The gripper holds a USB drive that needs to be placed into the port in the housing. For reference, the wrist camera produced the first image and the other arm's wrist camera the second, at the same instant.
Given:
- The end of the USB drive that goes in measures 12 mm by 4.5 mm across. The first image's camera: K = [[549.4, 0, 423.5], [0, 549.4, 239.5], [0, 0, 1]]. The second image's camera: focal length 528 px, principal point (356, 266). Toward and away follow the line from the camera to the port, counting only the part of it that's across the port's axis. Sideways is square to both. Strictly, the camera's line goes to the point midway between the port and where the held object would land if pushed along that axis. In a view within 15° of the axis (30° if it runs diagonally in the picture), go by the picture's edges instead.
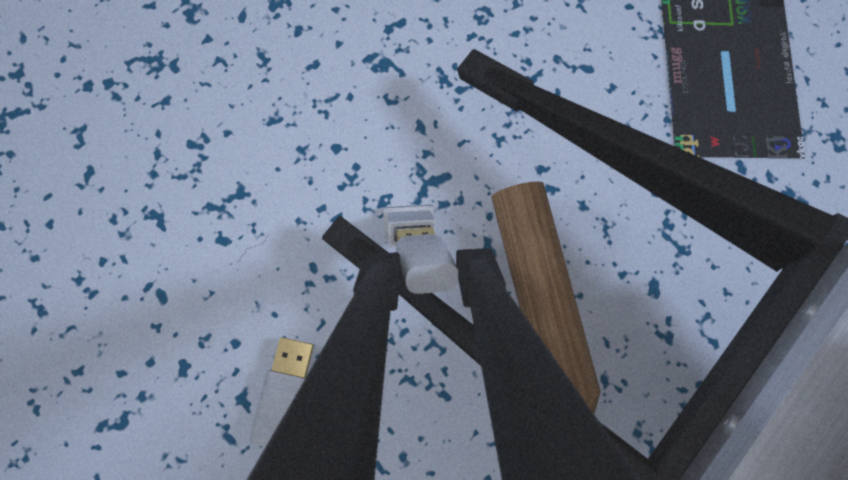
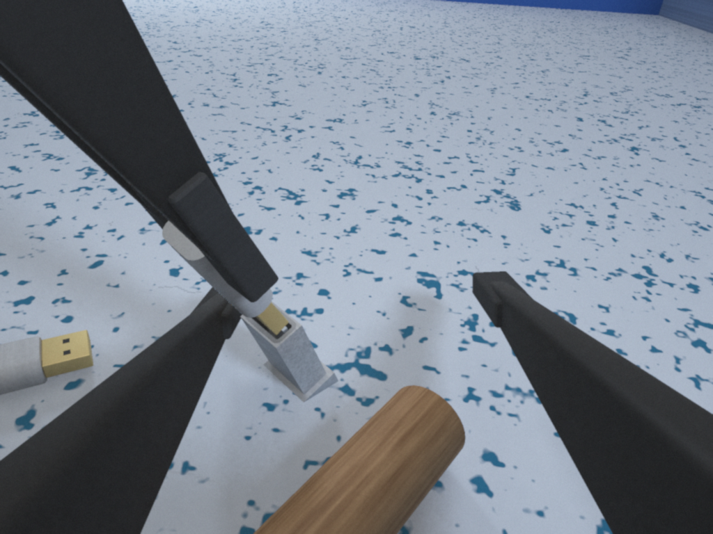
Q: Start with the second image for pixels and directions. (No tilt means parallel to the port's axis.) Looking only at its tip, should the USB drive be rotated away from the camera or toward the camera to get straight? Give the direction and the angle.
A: Toward the camera, 6°
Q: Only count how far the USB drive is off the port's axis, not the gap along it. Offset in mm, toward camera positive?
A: 0.7 mm
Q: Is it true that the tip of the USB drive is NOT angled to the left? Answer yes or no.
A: yes
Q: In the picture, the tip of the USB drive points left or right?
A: right
